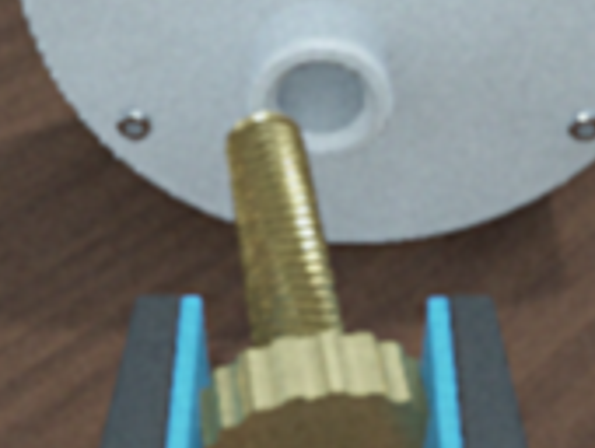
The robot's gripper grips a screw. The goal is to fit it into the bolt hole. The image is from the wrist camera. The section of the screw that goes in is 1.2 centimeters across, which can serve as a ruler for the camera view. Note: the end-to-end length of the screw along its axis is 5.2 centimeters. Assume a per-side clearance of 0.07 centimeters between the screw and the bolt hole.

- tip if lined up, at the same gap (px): (320, 142)
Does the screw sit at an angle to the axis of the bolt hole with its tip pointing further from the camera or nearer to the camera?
nearer
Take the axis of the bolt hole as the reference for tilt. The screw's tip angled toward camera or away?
toward
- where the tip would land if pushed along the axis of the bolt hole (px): (265, 104)
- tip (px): (263, 139)
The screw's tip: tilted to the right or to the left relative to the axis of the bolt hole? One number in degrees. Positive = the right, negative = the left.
-9
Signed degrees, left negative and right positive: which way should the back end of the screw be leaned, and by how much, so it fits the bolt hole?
-9°
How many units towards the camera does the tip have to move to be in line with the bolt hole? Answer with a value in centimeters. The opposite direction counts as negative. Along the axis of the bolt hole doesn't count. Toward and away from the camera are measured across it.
0.0
